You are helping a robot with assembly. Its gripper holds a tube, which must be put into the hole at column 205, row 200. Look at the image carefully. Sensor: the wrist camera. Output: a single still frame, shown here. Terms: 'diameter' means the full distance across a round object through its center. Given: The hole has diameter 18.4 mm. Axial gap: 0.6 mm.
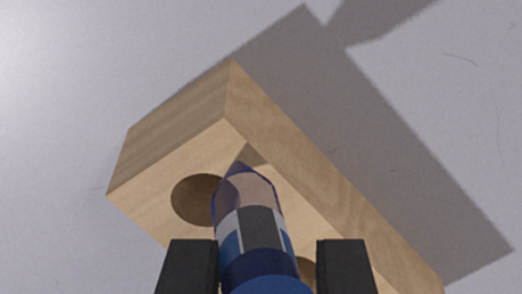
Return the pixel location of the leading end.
(237,167)
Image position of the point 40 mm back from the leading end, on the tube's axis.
(261,286)
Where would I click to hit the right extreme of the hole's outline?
(240,204)
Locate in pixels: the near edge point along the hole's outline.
(208,173)
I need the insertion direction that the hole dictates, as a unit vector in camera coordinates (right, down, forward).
[0.00, -0.42, 0.91]
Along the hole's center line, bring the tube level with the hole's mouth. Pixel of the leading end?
(237,165)
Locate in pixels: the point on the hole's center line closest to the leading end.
(205,202)
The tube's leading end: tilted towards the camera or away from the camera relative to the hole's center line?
Away
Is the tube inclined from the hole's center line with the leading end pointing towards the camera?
No
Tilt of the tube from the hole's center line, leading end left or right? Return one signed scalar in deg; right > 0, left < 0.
-9
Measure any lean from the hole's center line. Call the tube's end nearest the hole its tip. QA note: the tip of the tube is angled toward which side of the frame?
Left
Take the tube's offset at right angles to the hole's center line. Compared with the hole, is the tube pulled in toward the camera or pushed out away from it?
Pulled in
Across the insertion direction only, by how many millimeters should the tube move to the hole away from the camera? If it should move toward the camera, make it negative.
+13 mm
